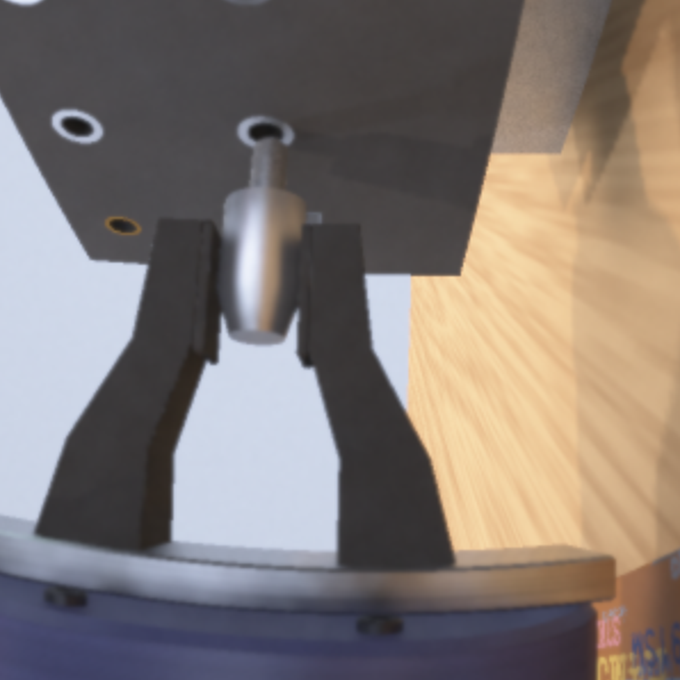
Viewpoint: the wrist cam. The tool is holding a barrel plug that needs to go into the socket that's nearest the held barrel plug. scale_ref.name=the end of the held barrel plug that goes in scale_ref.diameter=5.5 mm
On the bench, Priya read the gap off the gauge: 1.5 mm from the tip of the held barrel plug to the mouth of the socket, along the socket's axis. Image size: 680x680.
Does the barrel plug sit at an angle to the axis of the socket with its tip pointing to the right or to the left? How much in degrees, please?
1.4° left

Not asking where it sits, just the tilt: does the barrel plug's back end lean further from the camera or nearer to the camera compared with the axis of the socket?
further

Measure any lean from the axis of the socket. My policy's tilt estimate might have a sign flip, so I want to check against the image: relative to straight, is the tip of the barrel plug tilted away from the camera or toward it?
The tip is tilted toward the camera.

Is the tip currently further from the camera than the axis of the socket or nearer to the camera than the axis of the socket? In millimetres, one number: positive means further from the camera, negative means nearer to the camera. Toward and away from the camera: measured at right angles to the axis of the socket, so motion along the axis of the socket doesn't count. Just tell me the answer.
0.4

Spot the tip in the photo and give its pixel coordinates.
(271, 143)

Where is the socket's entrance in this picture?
(265, 133)

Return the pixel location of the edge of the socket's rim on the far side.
(264, 144)

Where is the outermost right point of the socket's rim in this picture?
(284, 135)

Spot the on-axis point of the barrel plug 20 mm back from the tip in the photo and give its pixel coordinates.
(262, 260)

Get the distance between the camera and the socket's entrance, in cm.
12.6 cm

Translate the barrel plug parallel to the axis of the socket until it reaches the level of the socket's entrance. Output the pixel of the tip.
(272, 135)

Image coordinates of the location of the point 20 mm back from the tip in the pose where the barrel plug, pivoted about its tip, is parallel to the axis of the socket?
(259, 254)
